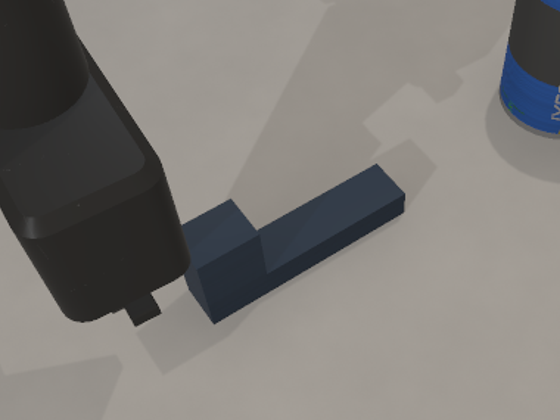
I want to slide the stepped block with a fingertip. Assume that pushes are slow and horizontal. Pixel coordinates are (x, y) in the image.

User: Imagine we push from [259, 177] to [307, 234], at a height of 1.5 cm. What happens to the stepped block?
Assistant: It slides, and turns clockwise by about 25° (seen from above).
